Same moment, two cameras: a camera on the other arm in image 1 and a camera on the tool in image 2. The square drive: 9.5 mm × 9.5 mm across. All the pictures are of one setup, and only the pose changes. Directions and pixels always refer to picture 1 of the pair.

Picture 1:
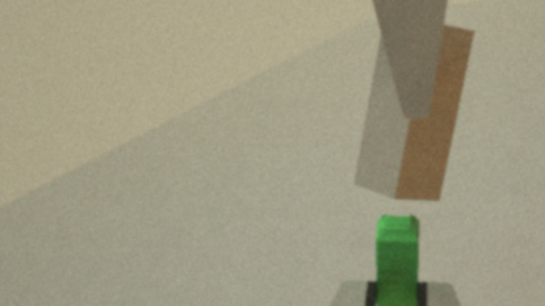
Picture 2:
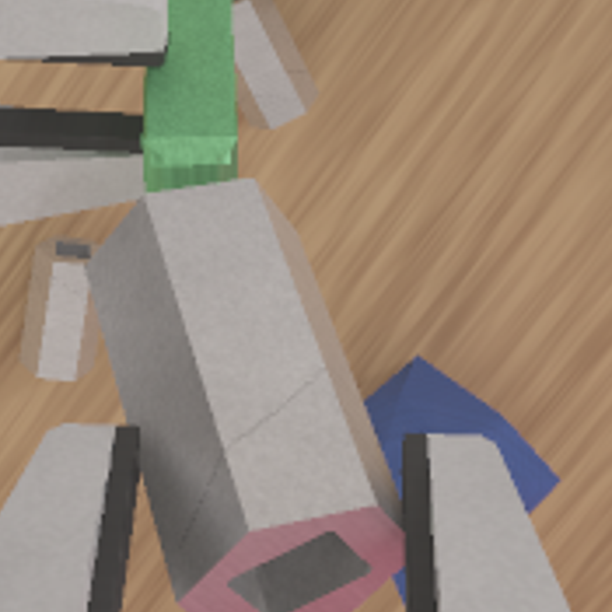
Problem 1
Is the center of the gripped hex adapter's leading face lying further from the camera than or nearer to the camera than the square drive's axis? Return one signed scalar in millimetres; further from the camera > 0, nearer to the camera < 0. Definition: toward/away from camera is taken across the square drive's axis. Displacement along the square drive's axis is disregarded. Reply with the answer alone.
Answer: 0.0

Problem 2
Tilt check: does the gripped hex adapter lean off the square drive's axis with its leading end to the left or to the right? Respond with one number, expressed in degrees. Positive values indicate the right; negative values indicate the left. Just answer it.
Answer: -10.3

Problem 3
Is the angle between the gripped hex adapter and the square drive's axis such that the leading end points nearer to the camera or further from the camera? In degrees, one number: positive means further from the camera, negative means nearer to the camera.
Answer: -13.9

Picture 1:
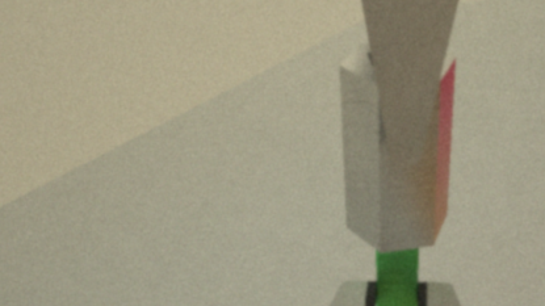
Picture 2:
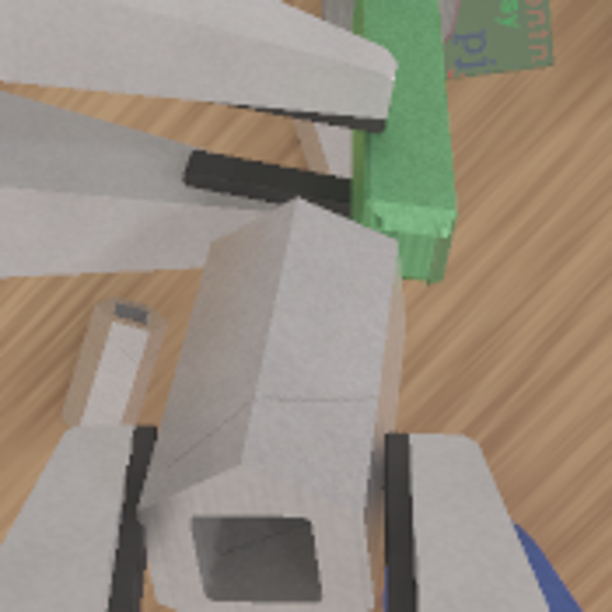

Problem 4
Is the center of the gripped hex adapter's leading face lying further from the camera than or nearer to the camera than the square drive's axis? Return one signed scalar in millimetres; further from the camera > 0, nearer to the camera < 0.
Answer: -9.6

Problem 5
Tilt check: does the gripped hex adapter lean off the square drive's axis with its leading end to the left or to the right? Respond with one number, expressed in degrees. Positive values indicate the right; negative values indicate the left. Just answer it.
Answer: -0.1

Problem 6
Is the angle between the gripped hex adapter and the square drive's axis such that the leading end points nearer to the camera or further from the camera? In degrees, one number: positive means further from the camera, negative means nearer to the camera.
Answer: 5.8

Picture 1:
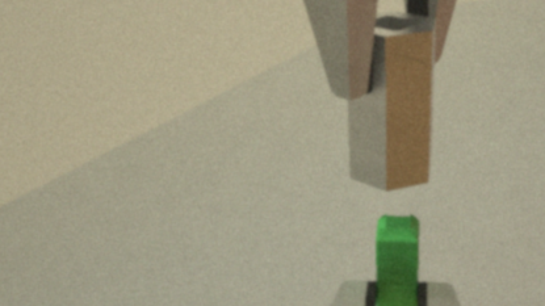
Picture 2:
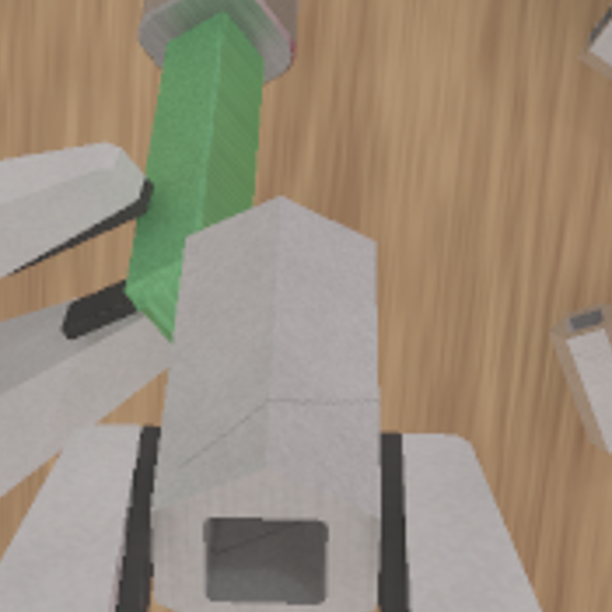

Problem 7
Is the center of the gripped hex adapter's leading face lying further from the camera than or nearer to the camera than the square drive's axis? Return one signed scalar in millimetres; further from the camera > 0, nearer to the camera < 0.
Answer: 13.7

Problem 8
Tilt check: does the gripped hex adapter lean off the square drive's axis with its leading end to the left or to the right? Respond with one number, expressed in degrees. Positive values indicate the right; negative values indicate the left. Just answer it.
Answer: 0.0

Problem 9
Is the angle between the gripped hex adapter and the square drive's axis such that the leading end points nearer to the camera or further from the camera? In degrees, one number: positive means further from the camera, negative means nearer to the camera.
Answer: 0.0
